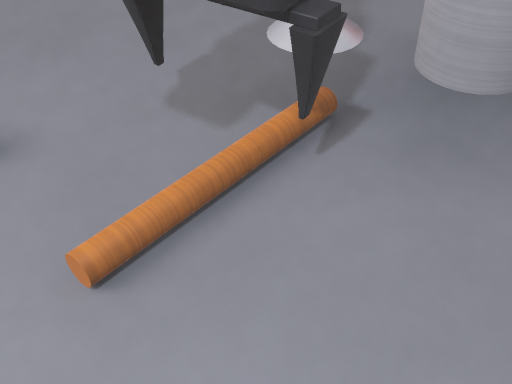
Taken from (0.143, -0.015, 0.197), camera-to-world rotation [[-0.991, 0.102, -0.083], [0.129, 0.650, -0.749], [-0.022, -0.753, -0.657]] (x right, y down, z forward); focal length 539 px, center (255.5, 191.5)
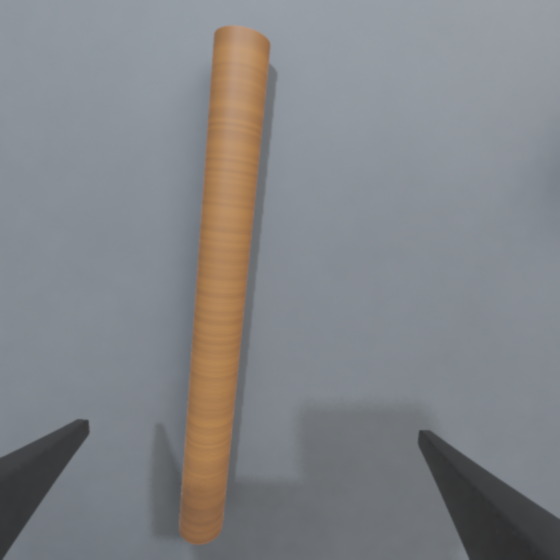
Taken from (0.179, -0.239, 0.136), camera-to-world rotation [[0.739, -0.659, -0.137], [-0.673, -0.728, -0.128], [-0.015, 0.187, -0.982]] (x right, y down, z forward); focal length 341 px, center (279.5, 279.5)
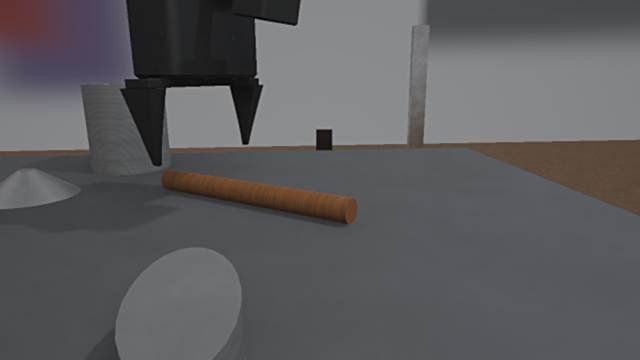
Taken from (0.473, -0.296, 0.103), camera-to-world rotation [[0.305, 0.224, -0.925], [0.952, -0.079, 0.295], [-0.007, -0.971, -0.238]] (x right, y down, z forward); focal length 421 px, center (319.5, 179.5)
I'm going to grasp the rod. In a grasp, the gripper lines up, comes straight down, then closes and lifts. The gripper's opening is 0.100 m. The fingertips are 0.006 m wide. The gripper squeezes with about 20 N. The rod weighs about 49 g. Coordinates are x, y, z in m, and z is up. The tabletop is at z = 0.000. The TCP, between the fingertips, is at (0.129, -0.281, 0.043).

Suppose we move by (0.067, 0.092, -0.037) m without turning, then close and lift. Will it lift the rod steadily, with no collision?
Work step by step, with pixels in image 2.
Open fingertips: (78, 71) and (365, 77)
Their height above the table: 0.007 m
Way in: clear.
The fingers overlap it by 0.012 m from their tips.
Width at the pads: 0.018 m
Once gripped, the pads press on it head-on.
Weight: about 49 g
Center of mass: (219, 315), 0.087 m horizontally from the middle of where it's gripped
The pads can hold that.
Answer: Yes.

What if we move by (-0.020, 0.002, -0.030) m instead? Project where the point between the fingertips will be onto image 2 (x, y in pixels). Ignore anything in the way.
(220, 410)

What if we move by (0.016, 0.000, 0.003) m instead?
(291, 405)

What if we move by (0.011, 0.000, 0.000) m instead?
(280, 408)

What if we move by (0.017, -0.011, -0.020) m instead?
(313, 387)

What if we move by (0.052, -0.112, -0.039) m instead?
(522, 476)

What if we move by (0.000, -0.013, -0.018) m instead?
(283, 425)
